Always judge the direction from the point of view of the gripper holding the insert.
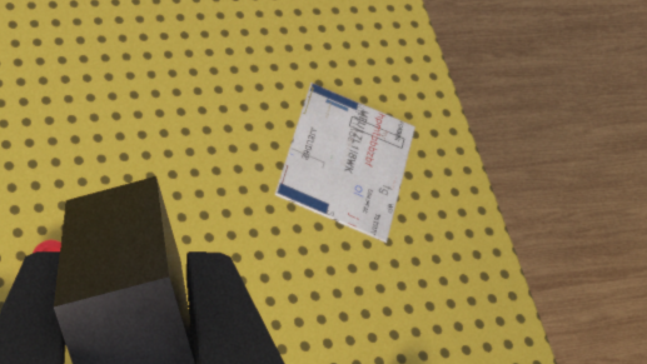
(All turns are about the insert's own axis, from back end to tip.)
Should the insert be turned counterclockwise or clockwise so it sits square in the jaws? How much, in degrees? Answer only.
Clockwise, 16°
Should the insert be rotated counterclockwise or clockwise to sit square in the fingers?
Clockwise
